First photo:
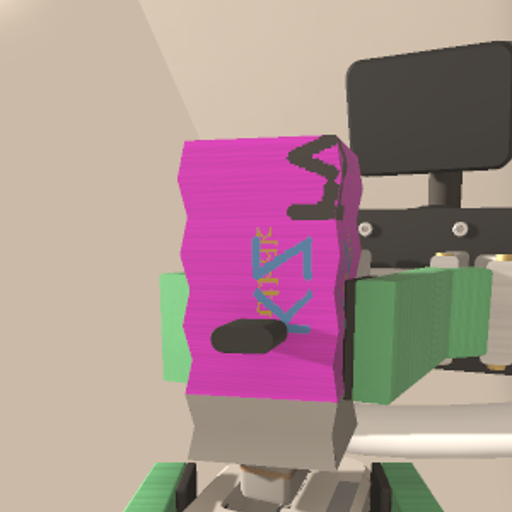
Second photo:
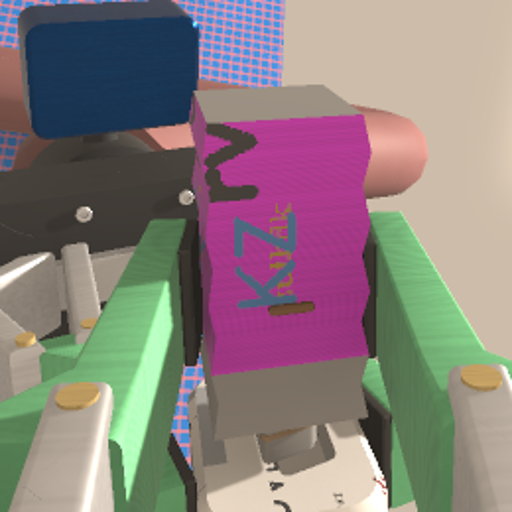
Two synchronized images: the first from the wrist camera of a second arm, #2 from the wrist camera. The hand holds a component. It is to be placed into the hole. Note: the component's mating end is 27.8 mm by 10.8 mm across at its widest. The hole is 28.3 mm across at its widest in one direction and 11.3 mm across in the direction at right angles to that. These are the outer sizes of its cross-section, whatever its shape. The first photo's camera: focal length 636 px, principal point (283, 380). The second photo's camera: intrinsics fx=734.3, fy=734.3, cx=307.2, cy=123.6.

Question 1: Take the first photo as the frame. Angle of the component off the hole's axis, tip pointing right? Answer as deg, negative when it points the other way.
0
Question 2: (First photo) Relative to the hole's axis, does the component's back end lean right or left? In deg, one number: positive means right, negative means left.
0
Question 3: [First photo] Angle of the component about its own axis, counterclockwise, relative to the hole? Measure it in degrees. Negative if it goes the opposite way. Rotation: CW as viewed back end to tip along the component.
1
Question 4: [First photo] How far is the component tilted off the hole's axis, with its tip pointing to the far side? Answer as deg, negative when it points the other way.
0
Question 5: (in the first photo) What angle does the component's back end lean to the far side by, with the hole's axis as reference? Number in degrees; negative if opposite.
0
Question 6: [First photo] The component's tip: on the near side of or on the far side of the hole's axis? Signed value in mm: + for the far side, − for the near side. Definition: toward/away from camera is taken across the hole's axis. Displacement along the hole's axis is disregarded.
-0.8
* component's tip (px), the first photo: (280, 478)
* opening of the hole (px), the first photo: (262, 488)
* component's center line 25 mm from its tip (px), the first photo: (279, 359)
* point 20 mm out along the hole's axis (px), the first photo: (262, 395)
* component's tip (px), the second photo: (278, 417)
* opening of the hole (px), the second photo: (296, 424)
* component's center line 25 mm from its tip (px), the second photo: (275, 302)
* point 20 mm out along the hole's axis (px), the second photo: (294, 335)
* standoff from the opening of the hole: 2.5 mm
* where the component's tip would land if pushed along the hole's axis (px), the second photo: (278, 428)
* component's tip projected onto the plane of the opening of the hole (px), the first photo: (280, 489)
